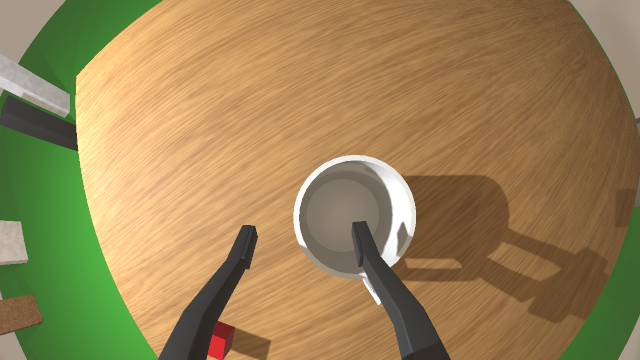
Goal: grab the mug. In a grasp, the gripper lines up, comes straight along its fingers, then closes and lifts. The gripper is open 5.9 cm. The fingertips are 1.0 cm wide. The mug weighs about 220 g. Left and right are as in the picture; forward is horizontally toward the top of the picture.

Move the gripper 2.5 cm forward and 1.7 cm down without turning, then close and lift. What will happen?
It's held firmly, and lifts cleanly.

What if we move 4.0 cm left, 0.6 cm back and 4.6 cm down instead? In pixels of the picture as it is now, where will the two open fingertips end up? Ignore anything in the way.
(225, 232) and (293, 231)

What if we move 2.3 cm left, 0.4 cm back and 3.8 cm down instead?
(241, 230) and (315, 229)

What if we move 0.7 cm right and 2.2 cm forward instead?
(267, 197) and (361, 193)

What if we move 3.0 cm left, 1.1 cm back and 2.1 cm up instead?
(198, 250) and (299, 251)
